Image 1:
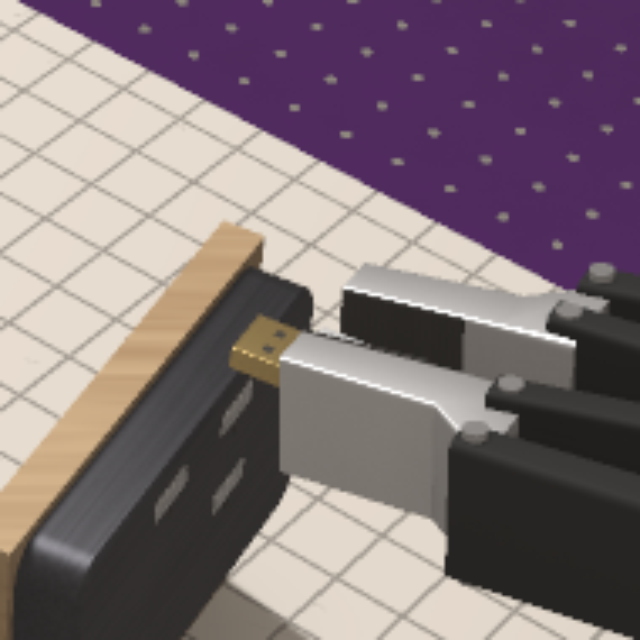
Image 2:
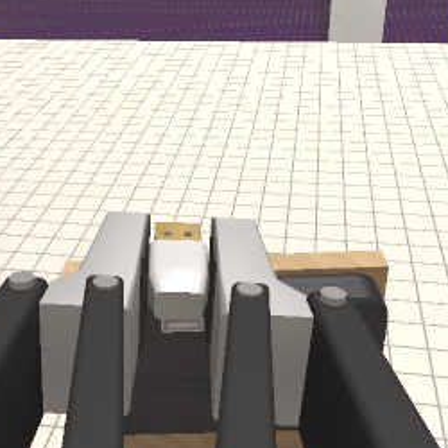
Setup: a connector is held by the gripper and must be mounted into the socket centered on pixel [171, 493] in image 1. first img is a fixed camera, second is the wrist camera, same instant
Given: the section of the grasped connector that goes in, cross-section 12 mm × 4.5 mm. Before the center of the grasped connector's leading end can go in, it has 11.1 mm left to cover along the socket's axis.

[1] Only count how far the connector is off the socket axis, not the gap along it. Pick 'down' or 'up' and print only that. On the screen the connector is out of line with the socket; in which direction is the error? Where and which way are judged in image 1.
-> up

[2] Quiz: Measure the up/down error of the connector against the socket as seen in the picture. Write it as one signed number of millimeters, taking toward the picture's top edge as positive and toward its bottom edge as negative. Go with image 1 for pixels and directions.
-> +31 mm

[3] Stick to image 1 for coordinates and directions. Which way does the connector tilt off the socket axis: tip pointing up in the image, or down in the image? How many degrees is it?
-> up, 1°

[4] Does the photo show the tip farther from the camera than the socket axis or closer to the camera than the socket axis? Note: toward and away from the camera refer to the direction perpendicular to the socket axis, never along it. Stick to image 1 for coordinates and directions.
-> closer

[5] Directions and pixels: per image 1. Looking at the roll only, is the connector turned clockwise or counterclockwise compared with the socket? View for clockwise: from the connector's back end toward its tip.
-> clockwise

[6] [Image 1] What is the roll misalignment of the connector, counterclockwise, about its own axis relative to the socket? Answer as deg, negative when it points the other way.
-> -5
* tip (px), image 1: (243, 340)
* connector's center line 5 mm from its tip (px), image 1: (268, 350)
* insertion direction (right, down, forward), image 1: [-0.90, -0.38, 0.22]
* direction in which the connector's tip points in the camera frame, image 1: [-0.90, -0.39, 0.19]
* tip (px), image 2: (177, 229)
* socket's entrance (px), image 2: (182, 324)
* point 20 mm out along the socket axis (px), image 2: (182, 370)
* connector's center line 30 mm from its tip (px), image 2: (178, 302)
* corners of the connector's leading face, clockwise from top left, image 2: (155, 221), (200, 222), (199, 236), (154, 235)
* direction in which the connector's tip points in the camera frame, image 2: [-0.01, -0.54, 0.84]
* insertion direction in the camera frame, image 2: [0.01, -0.51, 0.86]
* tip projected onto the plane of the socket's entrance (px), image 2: (177, 207)
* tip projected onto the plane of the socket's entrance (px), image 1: (188, 318)
